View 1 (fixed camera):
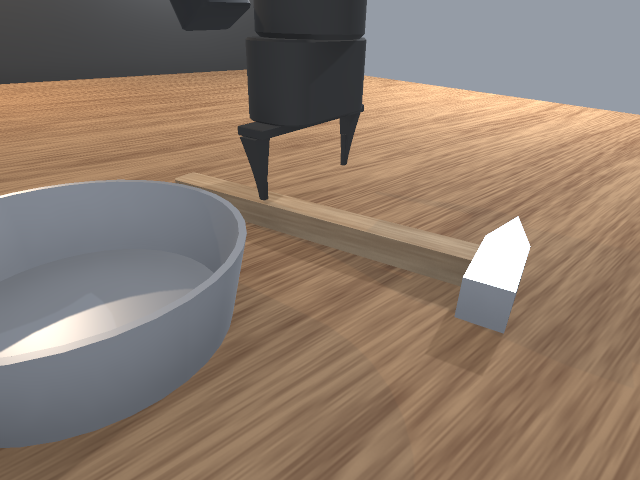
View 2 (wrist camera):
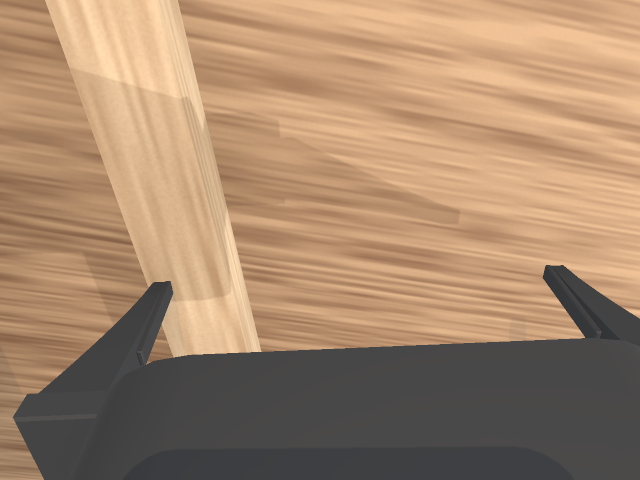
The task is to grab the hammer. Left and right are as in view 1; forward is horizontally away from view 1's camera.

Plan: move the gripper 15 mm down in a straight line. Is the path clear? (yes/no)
no
